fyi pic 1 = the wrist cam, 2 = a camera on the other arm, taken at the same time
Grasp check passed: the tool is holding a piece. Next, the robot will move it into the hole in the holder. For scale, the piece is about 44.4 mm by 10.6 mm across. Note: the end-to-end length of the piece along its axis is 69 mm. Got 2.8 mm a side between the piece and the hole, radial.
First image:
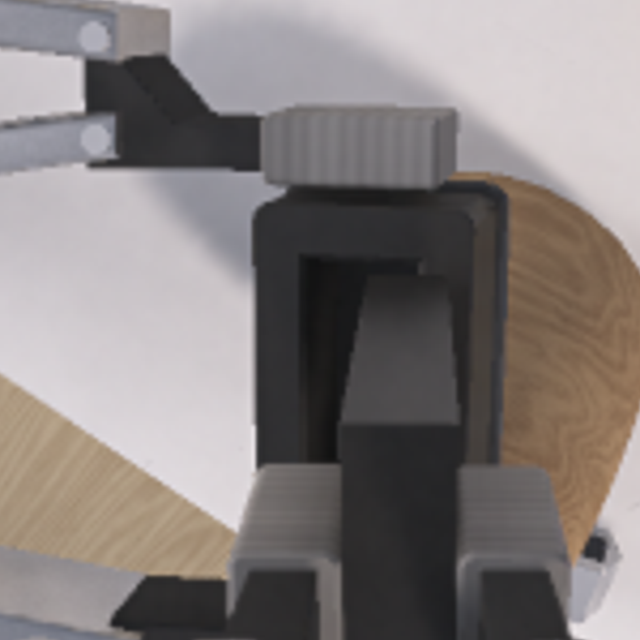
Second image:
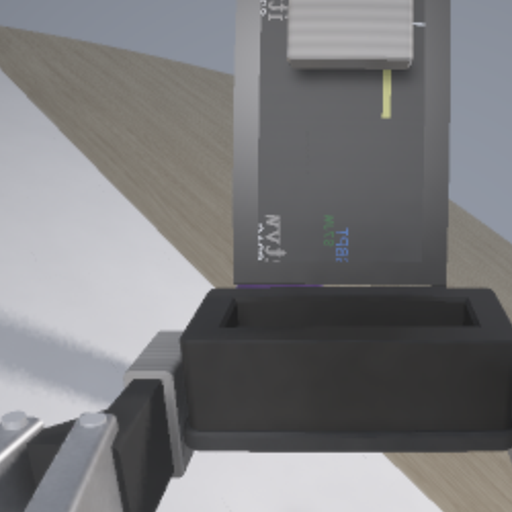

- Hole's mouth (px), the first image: (359, 435)
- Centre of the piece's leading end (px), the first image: (406, 431)
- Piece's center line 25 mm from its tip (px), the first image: (404, 493)
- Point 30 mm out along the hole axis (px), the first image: (299, 503)
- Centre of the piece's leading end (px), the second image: (340, 282)
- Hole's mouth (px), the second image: (350, 310)
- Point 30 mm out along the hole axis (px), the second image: (349, 165)
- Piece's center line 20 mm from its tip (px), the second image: (341, 188)
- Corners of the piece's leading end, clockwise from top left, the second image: (233, 284), (241, 279), (439, 281), (446, 286)
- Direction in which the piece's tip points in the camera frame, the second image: [-0.01, 0.97, 0.24]
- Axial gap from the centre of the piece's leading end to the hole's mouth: 3.6 mm
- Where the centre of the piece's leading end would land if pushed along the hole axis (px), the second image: (340, 298)
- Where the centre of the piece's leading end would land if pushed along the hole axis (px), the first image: (412, 424)

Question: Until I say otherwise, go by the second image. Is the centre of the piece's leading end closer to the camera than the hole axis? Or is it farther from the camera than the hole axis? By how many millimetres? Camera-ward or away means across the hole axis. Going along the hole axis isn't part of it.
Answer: 7.8 mm farther

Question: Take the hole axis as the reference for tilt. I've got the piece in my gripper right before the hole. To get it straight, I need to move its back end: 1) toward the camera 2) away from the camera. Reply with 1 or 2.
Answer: 1

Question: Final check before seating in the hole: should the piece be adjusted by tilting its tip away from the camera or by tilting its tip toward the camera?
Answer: It should be adjusted by tilting its tip 11.8° away from the camera.

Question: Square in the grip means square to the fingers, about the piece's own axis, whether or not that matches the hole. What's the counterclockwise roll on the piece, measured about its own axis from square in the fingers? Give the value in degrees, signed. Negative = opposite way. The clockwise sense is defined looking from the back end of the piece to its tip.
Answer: 0.0

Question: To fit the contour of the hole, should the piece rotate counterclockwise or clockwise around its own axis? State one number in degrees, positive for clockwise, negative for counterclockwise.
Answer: +0.6

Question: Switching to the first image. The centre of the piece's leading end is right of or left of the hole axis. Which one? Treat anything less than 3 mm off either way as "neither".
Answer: Right

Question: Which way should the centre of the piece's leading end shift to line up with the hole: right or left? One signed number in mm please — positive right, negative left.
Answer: -7.8

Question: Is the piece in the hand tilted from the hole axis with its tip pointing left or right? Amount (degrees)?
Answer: 11.8° left

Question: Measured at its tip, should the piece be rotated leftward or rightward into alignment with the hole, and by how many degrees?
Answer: Rightward, 11.8°
